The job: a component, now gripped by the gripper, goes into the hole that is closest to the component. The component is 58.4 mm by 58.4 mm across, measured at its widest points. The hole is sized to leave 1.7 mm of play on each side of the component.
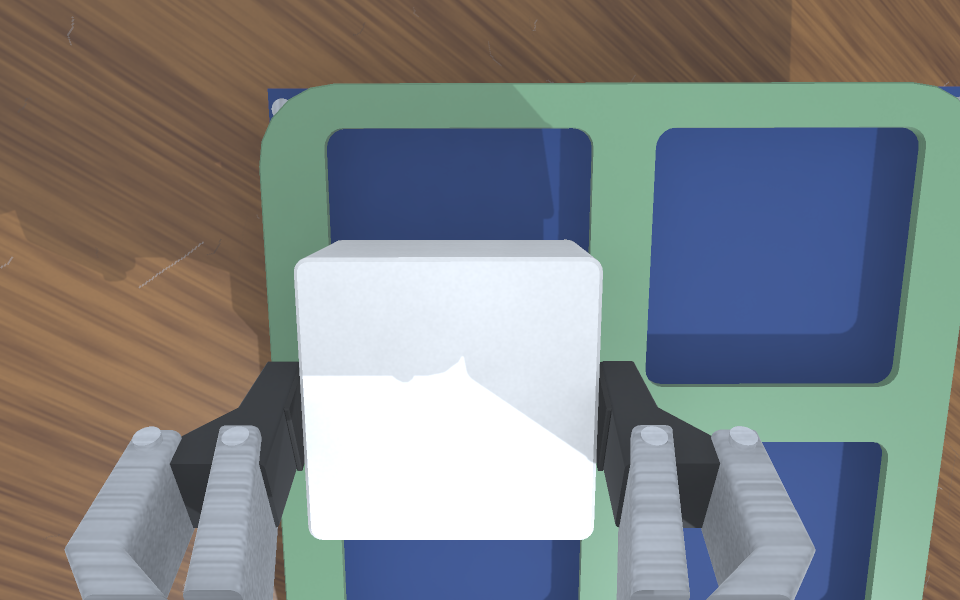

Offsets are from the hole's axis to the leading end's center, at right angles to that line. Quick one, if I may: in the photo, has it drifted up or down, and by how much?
Down, 23.8 mm
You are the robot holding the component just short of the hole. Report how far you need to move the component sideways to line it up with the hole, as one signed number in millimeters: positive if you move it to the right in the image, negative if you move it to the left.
+1.1 mm
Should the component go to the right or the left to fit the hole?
It should go to the right.
